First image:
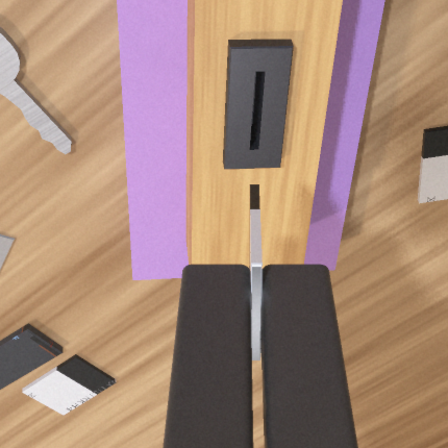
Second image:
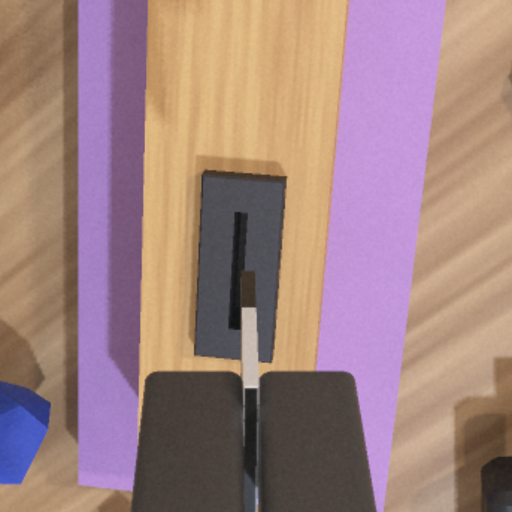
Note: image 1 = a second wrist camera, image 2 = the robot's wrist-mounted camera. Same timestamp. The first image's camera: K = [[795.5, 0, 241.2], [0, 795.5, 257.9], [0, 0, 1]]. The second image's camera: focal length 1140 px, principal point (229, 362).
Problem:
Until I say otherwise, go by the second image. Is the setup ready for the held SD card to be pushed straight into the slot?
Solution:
Not yet. Tilt the held SD card's tail end 10° left and 8° toward the camera, pivoting on its leading end. Turn it 2° clockwise, as seen from its tail end. Shift the held SD card 5 mm left and 6 mm away from the camera. Then push it straight in.
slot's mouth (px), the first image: (257, 112)
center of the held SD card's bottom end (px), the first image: (254, 230)
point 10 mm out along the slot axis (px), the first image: (262, 133)
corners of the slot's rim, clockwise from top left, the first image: (255, 71), (265, 71), (258, 149), (249, 149)
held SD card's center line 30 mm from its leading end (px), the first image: (255, 308)
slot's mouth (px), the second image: (237, 272)
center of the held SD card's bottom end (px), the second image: (247, 335)
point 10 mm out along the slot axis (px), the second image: (231, 288)
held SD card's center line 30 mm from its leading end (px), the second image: (250, 449)
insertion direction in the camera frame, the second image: [0.13, -0.39, 0.91]
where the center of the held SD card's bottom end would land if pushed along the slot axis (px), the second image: (271, 256)
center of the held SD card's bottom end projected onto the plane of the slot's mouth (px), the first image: (232, 125)
